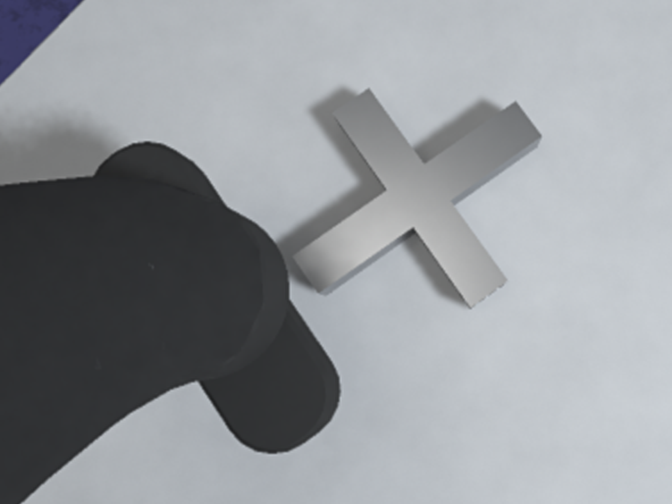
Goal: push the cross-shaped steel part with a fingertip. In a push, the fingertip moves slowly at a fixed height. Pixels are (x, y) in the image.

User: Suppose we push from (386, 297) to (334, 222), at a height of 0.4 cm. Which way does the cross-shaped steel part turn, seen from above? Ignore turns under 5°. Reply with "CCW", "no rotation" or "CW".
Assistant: CW
